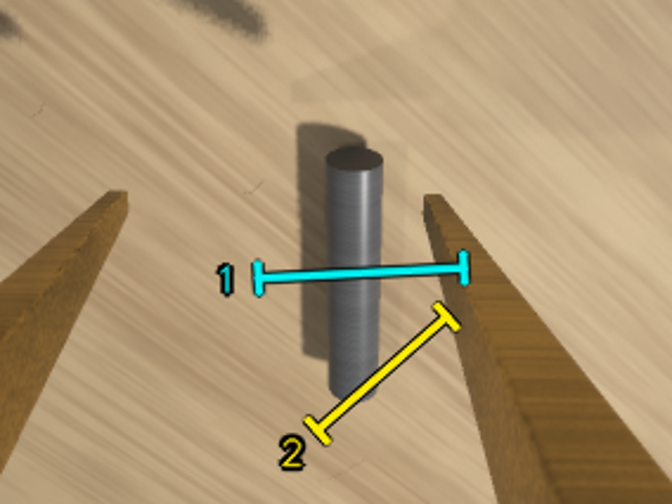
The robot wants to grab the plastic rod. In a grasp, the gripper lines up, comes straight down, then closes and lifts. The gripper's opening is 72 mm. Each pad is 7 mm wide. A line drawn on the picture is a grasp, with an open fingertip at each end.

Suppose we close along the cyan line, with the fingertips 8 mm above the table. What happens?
It's held firmly, and lifts cleanly.
